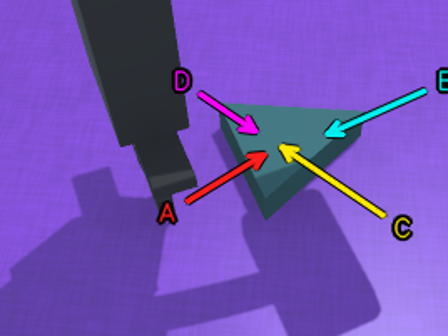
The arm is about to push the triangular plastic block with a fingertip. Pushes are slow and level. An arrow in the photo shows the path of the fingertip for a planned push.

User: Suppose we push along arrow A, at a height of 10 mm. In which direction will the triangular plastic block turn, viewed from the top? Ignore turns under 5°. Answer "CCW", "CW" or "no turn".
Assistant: no turn
